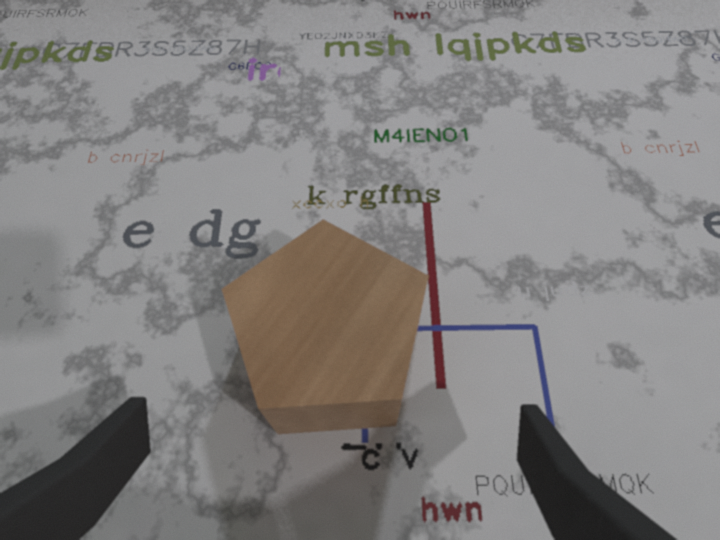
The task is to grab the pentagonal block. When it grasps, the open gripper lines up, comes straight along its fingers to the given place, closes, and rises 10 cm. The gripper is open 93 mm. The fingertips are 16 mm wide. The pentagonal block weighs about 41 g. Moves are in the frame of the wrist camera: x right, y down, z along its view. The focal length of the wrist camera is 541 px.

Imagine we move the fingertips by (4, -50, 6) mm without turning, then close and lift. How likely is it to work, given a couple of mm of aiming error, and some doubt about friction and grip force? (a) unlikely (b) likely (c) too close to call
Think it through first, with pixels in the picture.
Open fingertips: (172, 228) and (526, 232)
Their height above the table: 45 mm
Way in: clear.
Between the pads: nothing. They close 10 mm short of it.
Answer: a

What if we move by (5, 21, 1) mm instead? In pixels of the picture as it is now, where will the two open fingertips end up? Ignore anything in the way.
(171, 507) and (539, 517)

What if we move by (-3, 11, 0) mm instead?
(135, 470) and (504, 479)

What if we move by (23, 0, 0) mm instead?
(240, 425) and (611, 433)

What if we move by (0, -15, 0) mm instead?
(148, 366) and (518, 373)
